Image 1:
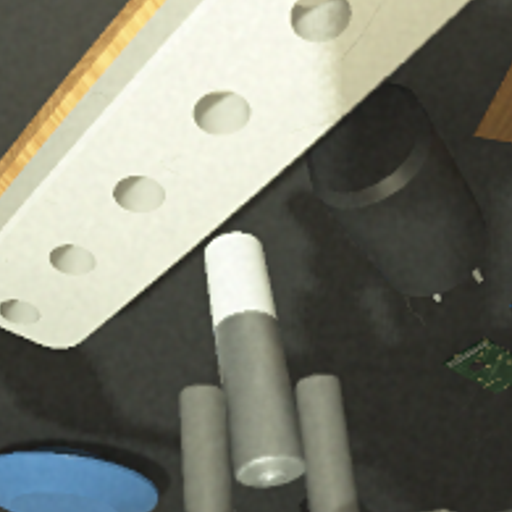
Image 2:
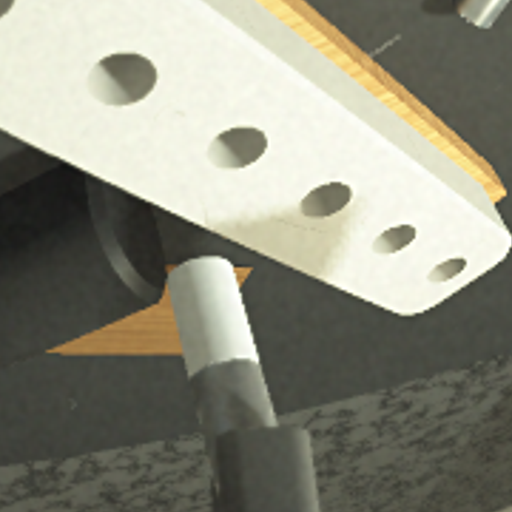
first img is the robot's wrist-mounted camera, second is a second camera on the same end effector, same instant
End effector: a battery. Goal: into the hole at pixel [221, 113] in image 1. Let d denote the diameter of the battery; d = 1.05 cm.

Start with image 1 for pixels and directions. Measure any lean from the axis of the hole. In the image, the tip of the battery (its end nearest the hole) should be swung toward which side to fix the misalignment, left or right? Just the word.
right
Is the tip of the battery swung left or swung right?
It's swung left.
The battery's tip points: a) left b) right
a
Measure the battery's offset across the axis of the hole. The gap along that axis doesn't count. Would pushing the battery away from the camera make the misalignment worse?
Yes
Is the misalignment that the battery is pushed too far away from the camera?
Yes
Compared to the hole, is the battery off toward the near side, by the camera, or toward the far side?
Toward the far side, 12 mm.
